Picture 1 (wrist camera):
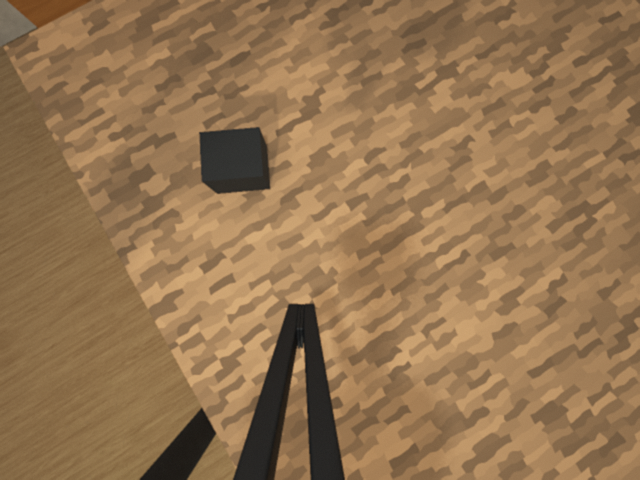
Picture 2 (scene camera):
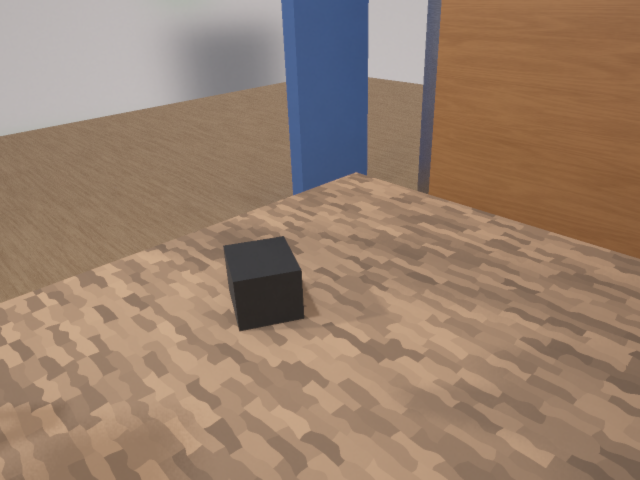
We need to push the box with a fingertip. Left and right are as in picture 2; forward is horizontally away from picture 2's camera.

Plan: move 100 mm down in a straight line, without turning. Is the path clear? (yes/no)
yes
